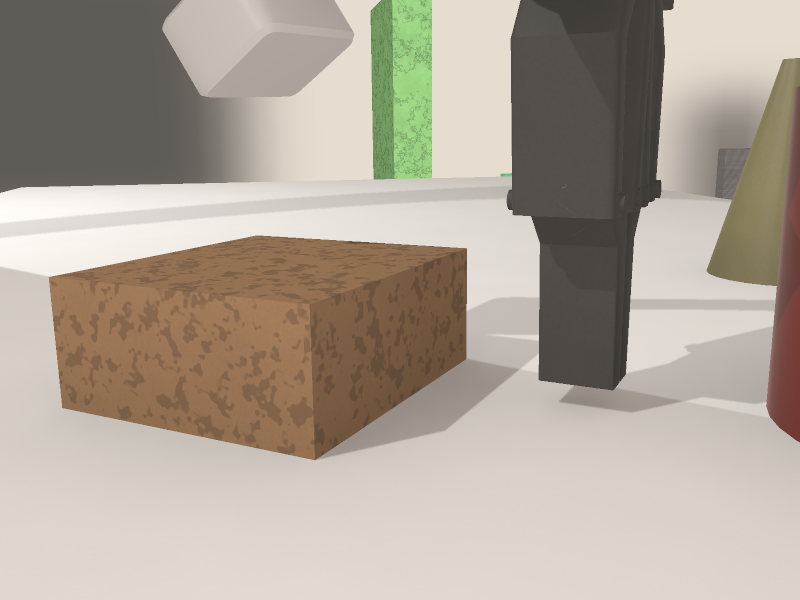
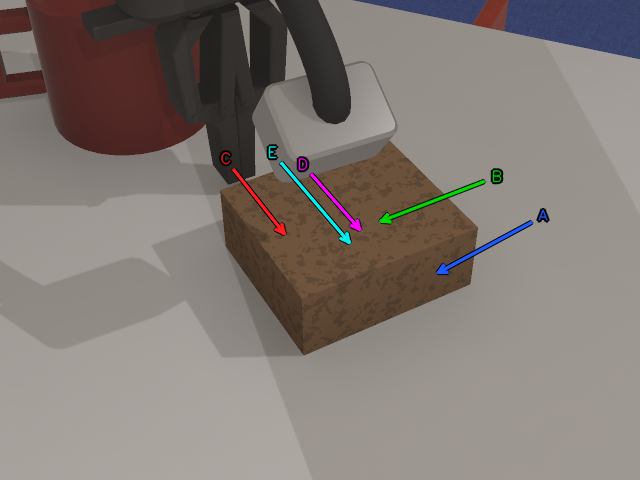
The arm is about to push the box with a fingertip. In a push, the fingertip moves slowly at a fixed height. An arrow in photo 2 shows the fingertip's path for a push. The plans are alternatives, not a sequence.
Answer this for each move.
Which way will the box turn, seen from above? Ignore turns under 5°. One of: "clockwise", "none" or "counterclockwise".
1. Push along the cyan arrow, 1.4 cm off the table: none
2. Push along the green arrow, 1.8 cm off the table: none
